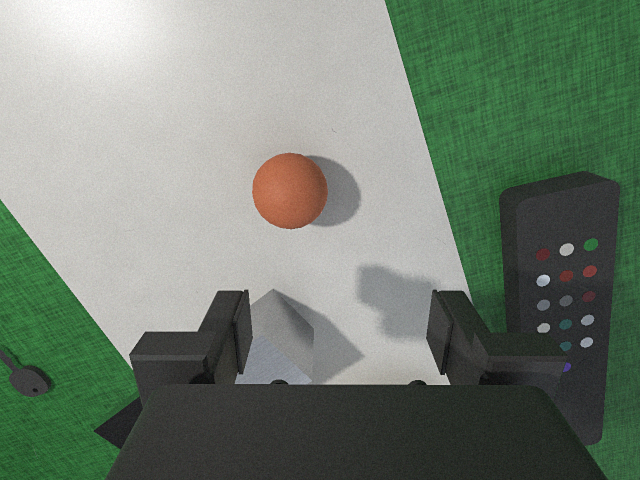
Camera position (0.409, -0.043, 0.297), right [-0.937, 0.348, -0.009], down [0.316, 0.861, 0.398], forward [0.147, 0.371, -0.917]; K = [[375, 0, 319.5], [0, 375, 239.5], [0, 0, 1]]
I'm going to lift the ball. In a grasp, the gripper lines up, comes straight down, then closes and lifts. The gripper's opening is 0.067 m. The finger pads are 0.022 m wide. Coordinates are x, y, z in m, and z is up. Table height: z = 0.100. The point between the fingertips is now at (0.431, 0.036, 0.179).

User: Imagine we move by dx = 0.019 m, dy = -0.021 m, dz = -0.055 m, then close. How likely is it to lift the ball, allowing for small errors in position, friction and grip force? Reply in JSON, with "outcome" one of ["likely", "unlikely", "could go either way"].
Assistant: {"outcome": "could go either way"}
